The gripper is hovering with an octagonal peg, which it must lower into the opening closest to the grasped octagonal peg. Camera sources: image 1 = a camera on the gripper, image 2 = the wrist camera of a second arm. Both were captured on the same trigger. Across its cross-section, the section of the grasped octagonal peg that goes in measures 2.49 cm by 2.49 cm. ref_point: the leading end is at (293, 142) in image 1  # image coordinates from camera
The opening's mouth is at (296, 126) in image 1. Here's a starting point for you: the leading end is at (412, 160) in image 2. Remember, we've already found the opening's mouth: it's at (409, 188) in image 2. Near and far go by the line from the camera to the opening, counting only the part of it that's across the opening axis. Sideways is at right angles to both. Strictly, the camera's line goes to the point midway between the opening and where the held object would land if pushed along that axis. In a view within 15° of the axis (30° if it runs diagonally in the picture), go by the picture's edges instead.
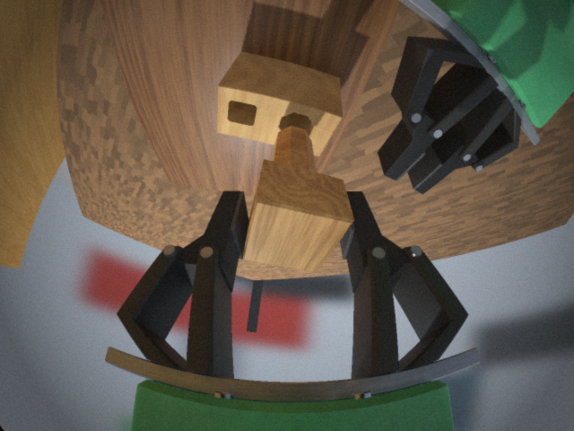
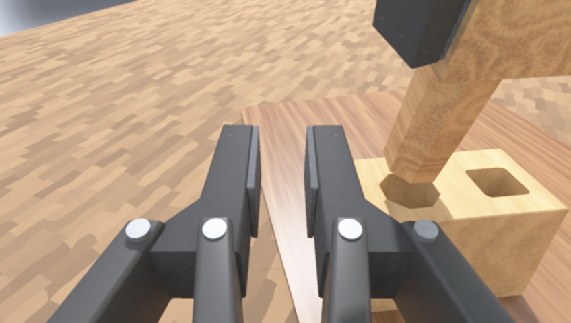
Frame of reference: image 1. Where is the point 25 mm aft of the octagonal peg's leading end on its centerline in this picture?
(293, 159)
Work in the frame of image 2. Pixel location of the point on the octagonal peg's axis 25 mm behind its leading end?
(431, 123)
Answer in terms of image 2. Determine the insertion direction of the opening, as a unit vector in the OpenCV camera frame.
[0.02, 0.83, 0.55]
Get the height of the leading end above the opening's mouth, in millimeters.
14.1
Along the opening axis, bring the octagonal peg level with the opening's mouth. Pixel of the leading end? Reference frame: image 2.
(407, 185)
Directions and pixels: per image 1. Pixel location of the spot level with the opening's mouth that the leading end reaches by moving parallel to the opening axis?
(295, 129)
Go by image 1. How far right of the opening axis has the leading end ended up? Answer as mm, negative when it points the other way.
-0.5
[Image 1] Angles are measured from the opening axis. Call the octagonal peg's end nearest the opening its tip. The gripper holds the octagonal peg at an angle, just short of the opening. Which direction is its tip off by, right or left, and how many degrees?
Left, 4 degrees
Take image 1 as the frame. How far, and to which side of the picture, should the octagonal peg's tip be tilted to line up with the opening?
4° to the right
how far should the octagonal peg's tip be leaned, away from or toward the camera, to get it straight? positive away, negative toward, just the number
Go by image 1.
-20°
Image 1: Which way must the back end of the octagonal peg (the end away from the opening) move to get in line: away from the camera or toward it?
Away from the camera
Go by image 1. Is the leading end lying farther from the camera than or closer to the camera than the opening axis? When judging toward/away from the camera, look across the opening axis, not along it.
farther
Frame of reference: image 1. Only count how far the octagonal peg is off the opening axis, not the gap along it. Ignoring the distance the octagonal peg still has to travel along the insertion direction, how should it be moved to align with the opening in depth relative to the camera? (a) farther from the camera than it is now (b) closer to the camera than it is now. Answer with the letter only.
b
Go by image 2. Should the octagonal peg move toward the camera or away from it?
toward
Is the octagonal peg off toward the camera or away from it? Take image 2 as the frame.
away
